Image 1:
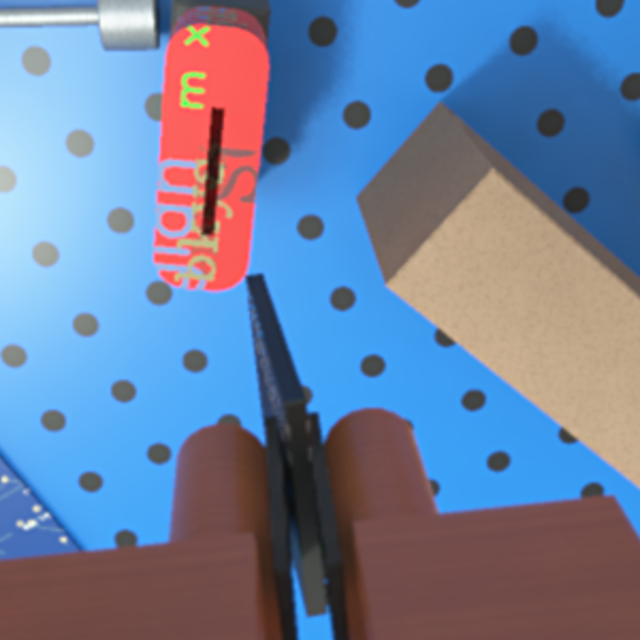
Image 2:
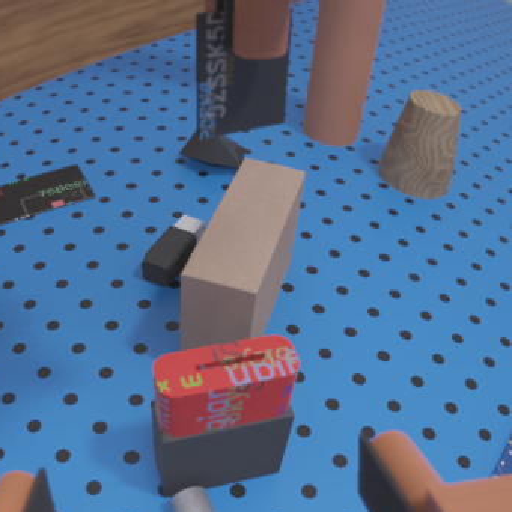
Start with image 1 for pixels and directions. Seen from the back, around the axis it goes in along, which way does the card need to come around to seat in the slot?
Clockwise
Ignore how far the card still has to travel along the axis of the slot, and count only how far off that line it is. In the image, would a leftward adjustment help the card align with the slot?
Yes
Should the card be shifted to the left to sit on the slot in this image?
Yes
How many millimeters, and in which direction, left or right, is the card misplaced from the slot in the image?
7.7 mm, right
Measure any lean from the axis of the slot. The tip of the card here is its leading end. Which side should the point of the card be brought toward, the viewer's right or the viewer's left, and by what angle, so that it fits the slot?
The viewer's right, 6°
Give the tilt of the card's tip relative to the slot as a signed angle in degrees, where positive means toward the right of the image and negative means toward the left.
-6°
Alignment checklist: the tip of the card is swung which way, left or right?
left
